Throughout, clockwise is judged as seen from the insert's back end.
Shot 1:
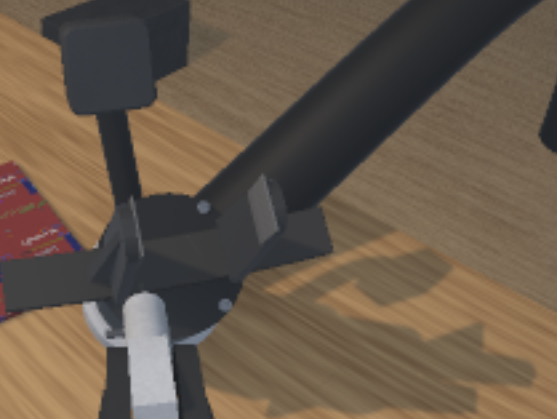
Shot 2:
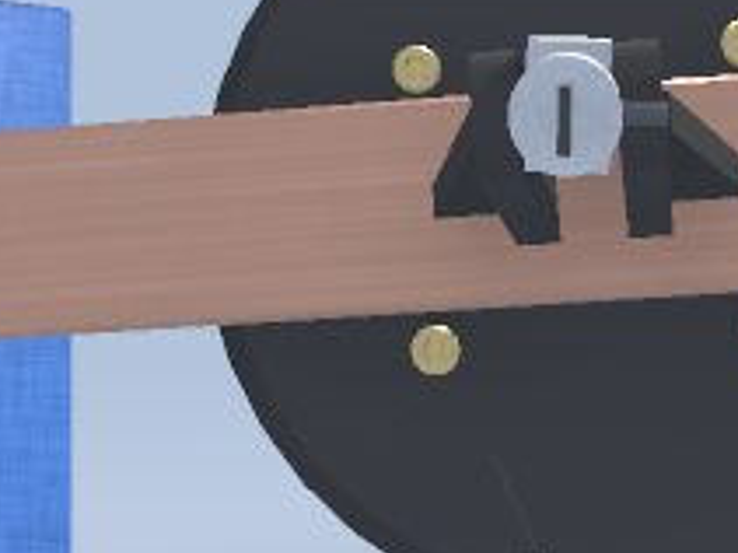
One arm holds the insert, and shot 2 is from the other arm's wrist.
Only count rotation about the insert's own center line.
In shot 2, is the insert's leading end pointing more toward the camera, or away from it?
Toward
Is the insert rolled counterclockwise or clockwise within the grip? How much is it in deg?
6.3° counterclockwise
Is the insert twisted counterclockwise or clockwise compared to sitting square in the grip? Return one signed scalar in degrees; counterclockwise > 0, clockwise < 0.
+6.3
